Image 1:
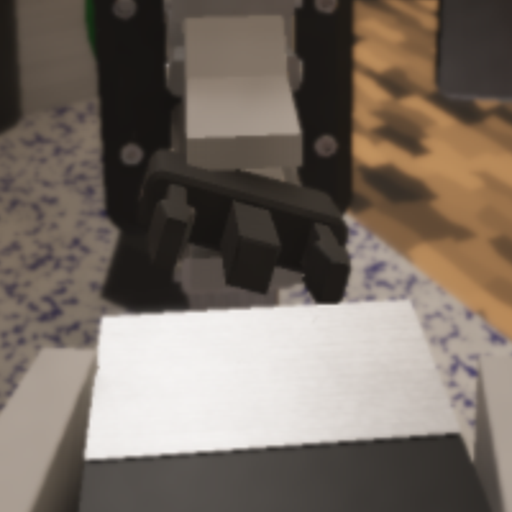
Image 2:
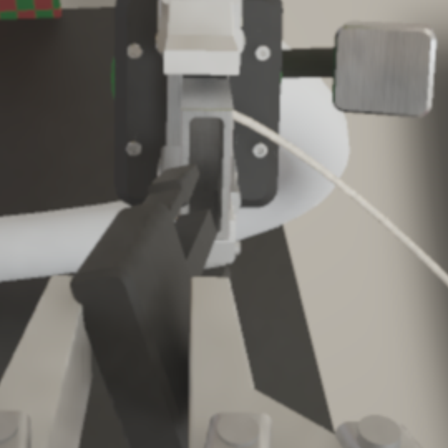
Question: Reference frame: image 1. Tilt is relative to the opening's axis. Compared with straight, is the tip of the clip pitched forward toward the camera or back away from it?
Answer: The tip is pitched forward toward the camera.
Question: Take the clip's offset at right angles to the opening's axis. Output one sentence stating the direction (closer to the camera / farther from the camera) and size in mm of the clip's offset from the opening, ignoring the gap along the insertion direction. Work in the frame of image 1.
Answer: The clip is 2.1 mm farther from the camera.
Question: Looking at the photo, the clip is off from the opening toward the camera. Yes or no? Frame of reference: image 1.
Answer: No
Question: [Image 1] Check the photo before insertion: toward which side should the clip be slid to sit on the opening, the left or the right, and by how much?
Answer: The left, 0.7 mm
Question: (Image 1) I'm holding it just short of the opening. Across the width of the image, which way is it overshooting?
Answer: To the right.
